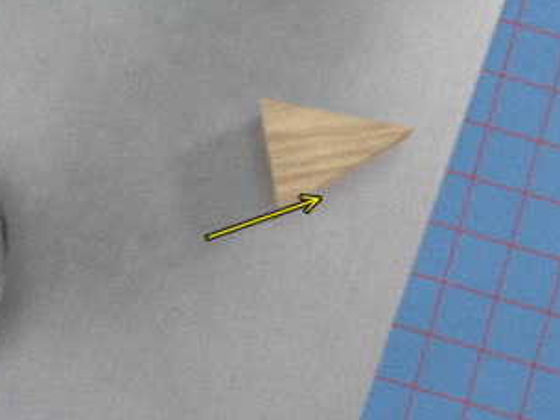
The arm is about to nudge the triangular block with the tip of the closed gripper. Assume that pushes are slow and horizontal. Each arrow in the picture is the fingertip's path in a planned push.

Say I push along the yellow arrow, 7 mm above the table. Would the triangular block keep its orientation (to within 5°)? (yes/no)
no
